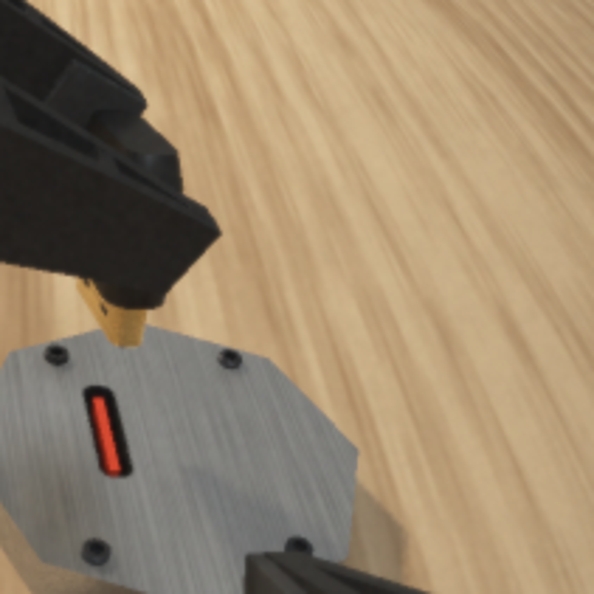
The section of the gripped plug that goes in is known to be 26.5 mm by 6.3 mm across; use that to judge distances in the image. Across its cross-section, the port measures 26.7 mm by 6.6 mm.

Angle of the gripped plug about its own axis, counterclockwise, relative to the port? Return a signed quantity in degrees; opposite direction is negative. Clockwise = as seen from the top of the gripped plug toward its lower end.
+6
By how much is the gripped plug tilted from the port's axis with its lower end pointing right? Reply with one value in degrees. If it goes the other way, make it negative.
+2
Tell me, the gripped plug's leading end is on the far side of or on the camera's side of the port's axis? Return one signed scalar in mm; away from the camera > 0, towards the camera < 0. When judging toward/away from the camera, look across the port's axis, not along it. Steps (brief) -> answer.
Lower end at (107, 314), port at (107, 429)
Gap along the axis ≈ 23.6 mm
Pushed straight in, it lands at (89, 407)
Its miss has a component of 18.2 px away from the camera
Scale that way ≈ 3.25 px/mm
Offset = 18.2 / 3.25 = 5.6 mm
So: +5.6
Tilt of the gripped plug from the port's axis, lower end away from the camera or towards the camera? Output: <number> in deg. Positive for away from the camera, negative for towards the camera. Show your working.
If it were straight, the gripped plug would be seen about 54° from end-on
It's seen about 64° from end-on
Its top leans 64 - 54 = 10° away from the camera, so its lower end points towards the camera
So: -10
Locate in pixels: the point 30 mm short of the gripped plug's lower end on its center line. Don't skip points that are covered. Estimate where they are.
(129, 165)
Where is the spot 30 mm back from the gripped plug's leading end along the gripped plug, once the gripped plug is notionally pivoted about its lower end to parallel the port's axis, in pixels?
(132, 178)
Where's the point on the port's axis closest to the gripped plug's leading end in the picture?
(126, 336)
